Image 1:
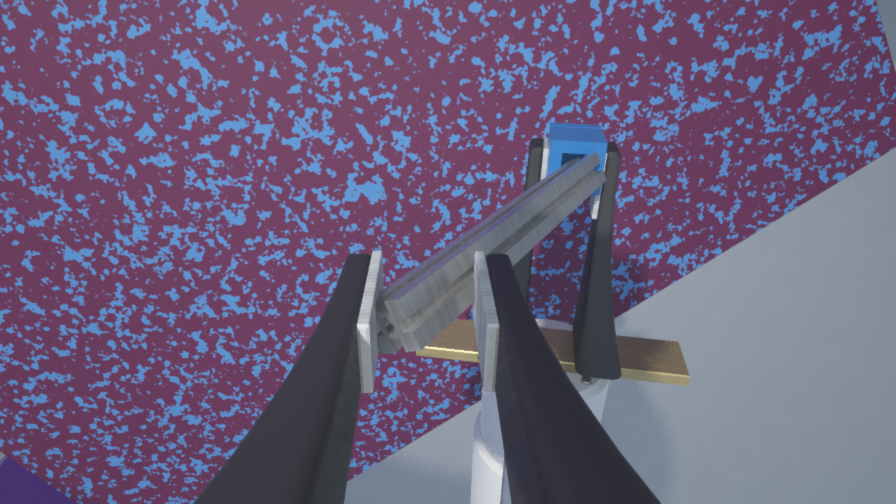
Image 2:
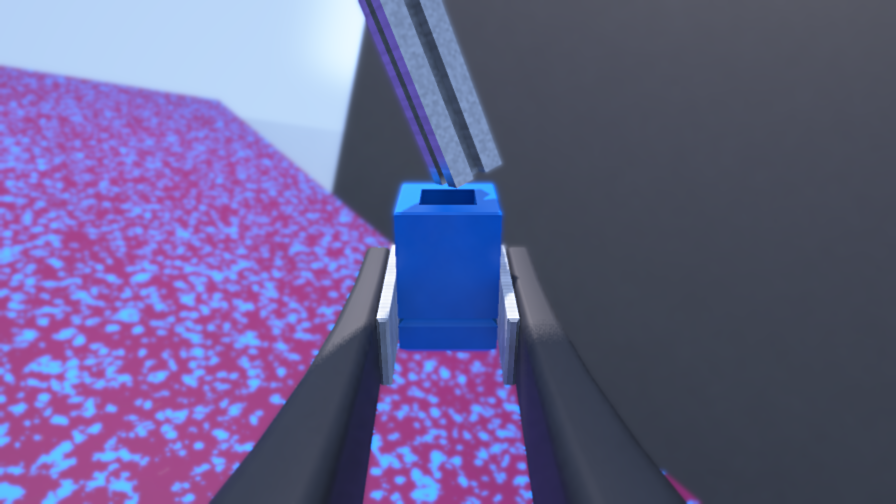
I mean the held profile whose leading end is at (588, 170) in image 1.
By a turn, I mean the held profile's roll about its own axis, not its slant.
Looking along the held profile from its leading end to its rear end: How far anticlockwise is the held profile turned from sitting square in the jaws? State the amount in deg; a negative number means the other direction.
-26
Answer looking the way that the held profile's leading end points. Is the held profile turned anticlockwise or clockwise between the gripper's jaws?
Anticlockwise
